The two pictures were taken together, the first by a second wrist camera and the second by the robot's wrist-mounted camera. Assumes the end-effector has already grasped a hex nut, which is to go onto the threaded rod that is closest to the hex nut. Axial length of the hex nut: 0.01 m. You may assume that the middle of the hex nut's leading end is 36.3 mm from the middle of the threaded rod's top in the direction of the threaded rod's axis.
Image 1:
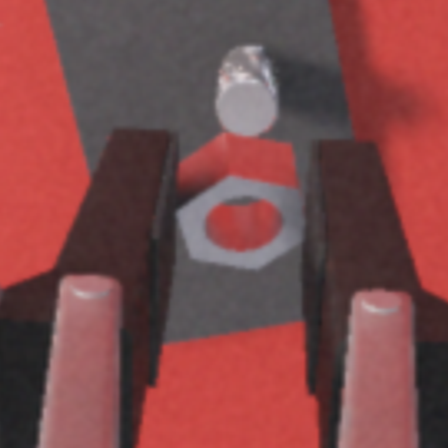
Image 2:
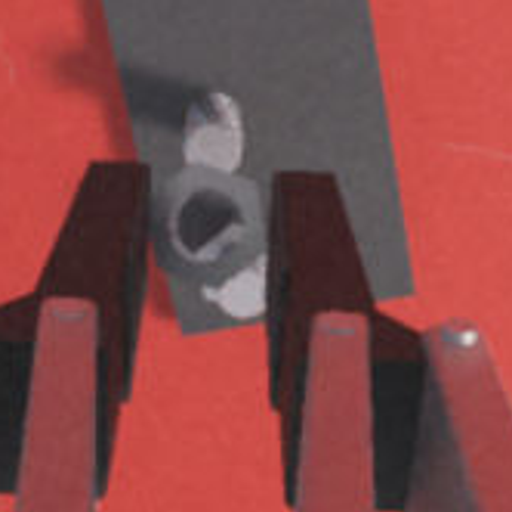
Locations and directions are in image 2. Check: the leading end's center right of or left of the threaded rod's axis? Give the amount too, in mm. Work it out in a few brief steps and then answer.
Leading end at (212, 225), threaded rod at (212, 152)
Gap along the axis ≈ 36.3 mm
Pushed straight on, it lands at (215, 154)
Its miss has a component of 3.5 px right
Scale that way ≈ 4.91 px/mm
Offset = 3.5 / 4.91 = 0.7 mm
So: right, 0.7 mm
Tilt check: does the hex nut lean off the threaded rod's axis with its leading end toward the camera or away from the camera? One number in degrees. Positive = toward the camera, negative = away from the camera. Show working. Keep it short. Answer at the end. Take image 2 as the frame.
Leading end at (212, 225)
10 mm back along its center line: (206, 225)
If it were straight, that would be at (211, 248)
The difference has a component of 20.5 px toward the camera
At about 5.48 px/mm, that's 20.5 / 5.48 = 3.7 mm
Its tail end leans asin(3.7 / 10) = 22° that way, so its leading end points away from the camera
So: -22
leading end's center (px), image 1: (238, 179)
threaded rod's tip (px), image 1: (246, 108)
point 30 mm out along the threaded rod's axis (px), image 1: (243, 167)
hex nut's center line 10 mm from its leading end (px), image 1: (243, 223)
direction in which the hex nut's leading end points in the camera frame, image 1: [-0.11, -0.68, 0.73]
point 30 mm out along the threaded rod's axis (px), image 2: (209, 208)
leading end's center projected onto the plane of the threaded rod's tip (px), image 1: (243, 106)
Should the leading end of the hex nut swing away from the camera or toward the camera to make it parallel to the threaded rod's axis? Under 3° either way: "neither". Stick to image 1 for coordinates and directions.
away
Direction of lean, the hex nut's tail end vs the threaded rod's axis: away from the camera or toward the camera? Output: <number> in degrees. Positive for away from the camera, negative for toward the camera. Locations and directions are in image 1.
22
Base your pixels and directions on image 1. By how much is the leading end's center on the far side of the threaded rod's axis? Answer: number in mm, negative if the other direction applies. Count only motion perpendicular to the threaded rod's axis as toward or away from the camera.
-0.5
